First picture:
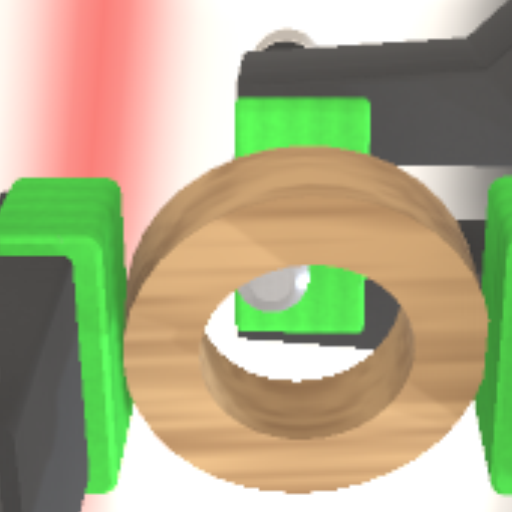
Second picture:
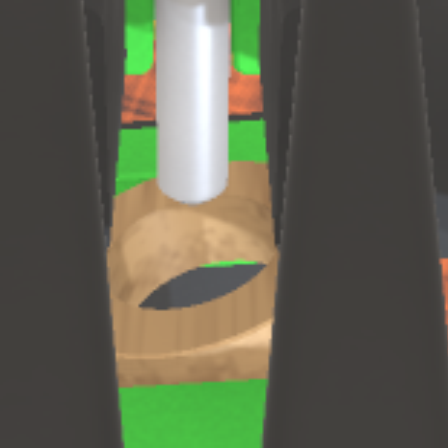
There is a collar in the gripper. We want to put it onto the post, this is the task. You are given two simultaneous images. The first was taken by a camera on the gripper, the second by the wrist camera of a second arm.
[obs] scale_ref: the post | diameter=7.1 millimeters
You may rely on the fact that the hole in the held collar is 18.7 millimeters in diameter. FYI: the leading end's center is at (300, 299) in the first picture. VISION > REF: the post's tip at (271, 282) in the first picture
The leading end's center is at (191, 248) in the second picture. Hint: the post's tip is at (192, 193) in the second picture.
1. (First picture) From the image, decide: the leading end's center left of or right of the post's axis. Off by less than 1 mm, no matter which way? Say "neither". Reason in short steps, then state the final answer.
Leading end at (300, 299), post at (271, 282)
Gap along the axis ≈ 4.9 mm
Pushed straight on, it lands at (300, 281)
Its miss has a component of 29.3 px right
Scale that way ≈ 10.59 px/mm
Offset = 29.3 / 10.59 = 2.8 mm
So: right
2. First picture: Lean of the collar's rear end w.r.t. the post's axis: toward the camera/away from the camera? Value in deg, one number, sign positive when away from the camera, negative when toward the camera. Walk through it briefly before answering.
Leading end at (300, 299)
10 mm back along its center line: (308, 364)
If it were straight, that would be at (299, 338)
The difference has a component of 27.1 px away from the camera
At about 10.91 px/mm, that's 27.1 / 10.91 = 2.5 mm
Its rear end leans asin(2.5 / 10) = 14° that way, so its leading end points toward the camera
So: 14
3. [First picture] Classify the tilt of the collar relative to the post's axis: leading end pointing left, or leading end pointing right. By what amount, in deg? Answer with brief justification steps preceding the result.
Leading end at (300, 299)
10 mm back along its center line: (308, 364)
If it were straight, that would be at (299, 338)
The difference has a component of 10.0 px right
At about 11.73 px/mm, that's 10.0 / 11.73 = 0.9 mm
Its rear end leans asin(0.9 / 10) = 5° that way, so its leading end points left
So: 5° left
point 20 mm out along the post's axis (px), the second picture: (192, 341)
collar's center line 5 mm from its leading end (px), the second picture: (203, 288)
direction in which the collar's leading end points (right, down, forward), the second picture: [-0.25, -0.90, -0.37]
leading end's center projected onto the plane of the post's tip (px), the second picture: (191, 210)
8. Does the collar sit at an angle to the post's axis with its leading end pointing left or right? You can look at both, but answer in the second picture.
left
